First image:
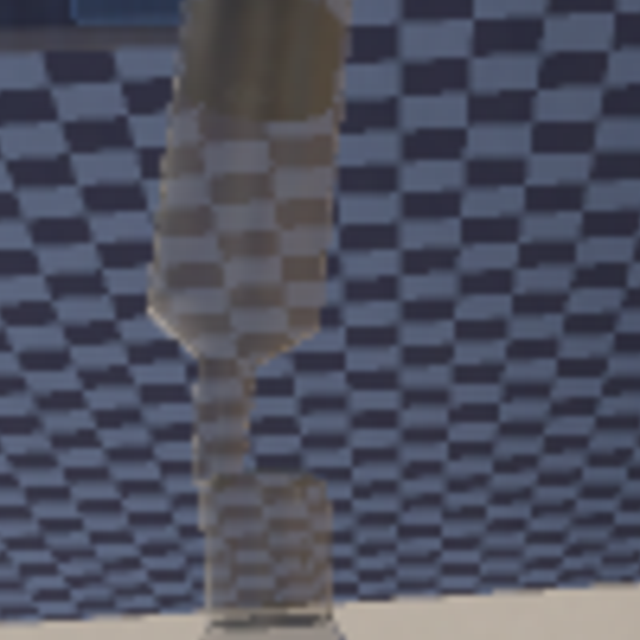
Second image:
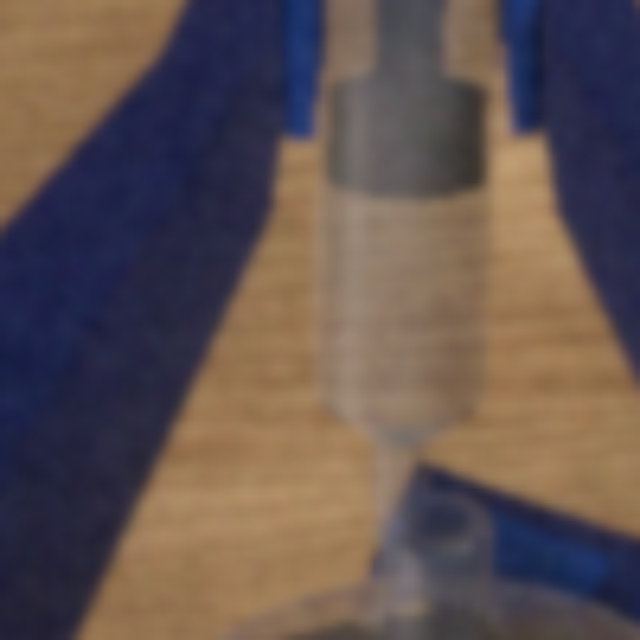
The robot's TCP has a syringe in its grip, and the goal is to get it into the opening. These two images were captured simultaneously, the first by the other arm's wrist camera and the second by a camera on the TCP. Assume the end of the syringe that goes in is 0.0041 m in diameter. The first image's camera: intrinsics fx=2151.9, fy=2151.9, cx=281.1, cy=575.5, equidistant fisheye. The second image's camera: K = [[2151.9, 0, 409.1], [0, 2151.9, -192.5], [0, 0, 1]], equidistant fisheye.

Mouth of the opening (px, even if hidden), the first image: (264, 480)
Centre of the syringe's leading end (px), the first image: (215, 483)
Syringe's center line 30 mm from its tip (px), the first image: (261, 64)
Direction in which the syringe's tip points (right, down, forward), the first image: [-0.10, 0.99, -0.11]
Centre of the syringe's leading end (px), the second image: (396, 539)
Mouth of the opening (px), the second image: (435, 519)
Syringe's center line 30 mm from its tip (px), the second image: (407, 142)
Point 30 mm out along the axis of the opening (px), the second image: (434, 151)
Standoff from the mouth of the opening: 0.4 mm
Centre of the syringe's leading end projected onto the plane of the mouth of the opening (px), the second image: (396, 543)
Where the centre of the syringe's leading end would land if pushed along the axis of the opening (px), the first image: (215, 489)
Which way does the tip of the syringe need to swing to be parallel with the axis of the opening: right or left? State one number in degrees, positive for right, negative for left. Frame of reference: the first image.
+8
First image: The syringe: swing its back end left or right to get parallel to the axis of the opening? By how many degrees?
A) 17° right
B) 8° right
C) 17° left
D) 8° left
D
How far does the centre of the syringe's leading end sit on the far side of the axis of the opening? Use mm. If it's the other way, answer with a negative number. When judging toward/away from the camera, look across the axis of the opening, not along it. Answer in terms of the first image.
+2.5
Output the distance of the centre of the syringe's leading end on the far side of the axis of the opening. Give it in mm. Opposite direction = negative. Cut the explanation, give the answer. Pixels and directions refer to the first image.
+2.5
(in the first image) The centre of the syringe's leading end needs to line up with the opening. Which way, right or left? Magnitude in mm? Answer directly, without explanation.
Right, 3.3 mm
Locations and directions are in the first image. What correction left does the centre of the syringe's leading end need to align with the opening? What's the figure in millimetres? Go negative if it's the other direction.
-3.3
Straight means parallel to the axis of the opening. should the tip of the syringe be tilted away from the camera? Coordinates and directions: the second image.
yes
